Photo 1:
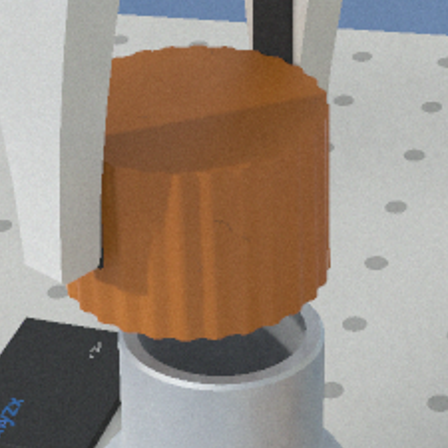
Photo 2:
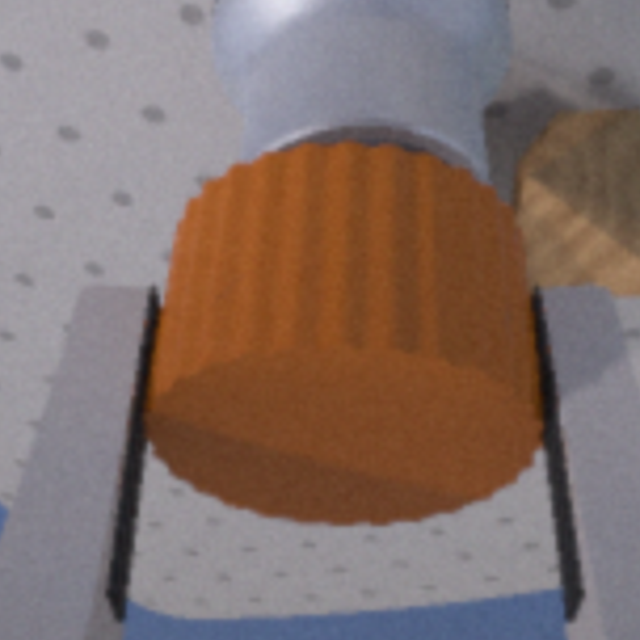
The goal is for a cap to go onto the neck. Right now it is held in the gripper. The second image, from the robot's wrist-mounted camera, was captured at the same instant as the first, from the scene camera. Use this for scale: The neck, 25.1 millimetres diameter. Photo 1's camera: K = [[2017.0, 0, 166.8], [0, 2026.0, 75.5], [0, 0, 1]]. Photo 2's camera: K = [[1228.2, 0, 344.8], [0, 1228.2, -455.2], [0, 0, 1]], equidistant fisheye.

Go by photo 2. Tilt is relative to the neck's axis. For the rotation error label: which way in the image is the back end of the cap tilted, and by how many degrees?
Left, 2°
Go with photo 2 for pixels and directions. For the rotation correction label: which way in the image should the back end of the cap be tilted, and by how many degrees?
Right, 2°
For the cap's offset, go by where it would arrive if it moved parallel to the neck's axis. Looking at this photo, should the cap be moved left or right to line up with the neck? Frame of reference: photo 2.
It should be moved right.
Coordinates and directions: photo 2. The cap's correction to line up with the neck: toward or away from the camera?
Away
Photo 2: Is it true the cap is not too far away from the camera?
Yes
